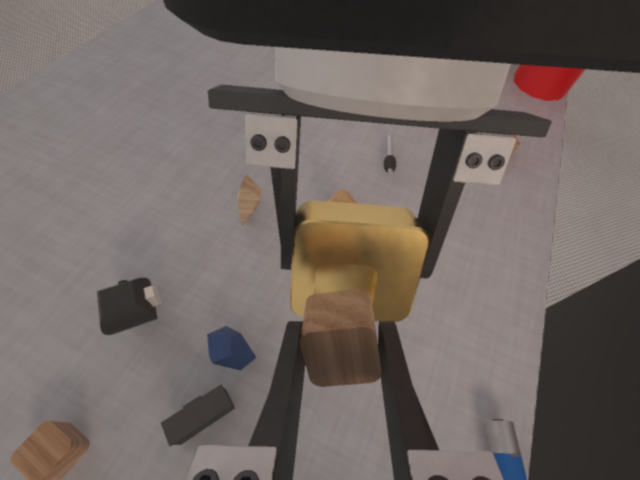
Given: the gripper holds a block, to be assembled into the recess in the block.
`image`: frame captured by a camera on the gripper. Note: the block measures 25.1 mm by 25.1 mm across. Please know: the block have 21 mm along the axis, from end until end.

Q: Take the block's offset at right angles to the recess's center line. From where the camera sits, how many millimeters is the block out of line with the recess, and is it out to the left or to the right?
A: 3 mm, to the left

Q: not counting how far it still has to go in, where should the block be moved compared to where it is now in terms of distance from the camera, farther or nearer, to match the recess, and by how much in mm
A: farther, 1 mm

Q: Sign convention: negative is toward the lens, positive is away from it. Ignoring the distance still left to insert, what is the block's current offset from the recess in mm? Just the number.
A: -1

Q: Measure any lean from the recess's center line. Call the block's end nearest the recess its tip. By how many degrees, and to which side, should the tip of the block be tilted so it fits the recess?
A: 3.5° to the left

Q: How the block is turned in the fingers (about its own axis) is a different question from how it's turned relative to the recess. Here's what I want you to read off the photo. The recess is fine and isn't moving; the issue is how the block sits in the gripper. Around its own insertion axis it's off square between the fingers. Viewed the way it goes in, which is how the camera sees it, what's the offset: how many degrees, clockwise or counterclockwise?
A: 7.1 degrees counterclockwise

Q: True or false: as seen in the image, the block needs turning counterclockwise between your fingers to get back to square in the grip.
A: False

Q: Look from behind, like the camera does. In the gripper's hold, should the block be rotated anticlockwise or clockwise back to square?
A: It should be rotated clockwise by 7.1 degrees.

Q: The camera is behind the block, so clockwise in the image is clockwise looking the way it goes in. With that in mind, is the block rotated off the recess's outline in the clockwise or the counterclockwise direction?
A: It's rotated off in the counterclockwise direction.
